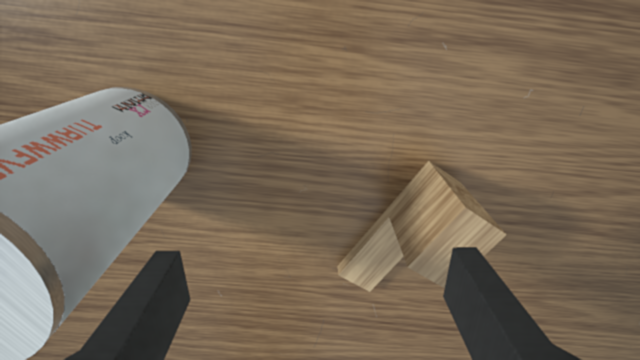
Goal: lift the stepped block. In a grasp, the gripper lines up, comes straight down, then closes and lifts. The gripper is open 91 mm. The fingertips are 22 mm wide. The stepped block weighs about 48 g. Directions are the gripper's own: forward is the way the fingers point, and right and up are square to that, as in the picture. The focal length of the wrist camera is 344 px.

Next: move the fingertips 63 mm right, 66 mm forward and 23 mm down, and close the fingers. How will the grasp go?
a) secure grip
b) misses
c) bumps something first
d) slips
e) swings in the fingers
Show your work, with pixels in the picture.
Open fingertips: [348, 226] and [512, 224]
Their height above the table: 36 mm
Way in: clear.
The fingers overlap it by 22 mm from their tips.
Width at the pads: 43 mm
Once gripped, the pads press on it head-on.
Weight: about 48 g
Center of mass: [425, 226], 10 mm horizontally from the middle of where it's gripped
The pads can hold that.
Answer: a
